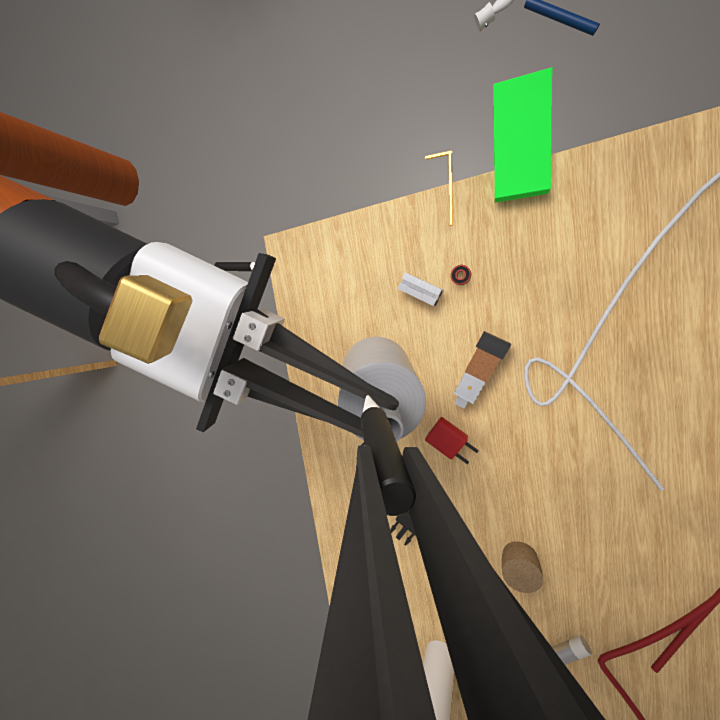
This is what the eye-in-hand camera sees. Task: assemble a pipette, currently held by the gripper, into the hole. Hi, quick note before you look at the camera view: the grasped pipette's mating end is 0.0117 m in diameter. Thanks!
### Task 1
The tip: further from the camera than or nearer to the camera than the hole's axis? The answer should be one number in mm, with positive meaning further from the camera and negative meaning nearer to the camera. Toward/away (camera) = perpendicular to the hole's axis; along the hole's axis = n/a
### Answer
-24.0
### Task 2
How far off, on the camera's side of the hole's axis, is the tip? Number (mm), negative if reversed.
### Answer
24.0
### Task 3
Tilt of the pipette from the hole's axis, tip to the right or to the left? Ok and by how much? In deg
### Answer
left, 3.5°
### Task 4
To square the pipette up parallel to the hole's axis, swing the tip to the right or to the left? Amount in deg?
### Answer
right, 3.5°
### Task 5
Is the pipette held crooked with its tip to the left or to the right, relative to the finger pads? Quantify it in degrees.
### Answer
0.0°
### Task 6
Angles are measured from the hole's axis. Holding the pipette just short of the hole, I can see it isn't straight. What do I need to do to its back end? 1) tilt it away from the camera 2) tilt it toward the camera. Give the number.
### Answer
1
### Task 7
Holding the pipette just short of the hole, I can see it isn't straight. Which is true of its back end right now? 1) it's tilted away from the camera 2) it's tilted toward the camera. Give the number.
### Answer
2
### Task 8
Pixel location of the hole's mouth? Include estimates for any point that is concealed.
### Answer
(386, 430)
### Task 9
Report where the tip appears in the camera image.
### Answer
(367, 397)
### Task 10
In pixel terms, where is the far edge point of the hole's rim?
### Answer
(388, 442)
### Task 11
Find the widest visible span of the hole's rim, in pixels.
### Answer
28 px
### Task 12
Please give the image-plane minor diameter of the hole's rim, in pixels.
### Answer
25 px
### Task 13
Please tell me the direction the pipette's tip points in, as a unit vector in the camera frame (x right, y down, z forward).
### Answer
[-0.06, -0.20, 0.98]
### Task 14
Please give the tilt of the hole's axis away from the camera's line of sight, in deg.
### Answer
29.2°
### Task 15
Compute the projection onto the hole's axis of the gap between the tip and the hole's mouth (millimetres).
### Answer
2.5 mm
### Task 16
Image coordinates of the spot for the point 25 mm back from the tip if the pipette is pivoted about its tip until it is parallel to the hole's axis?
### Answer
(369, 417)
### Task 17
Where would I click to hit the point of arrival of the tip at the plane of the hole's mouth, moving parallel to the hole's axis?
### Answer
(367, 395)
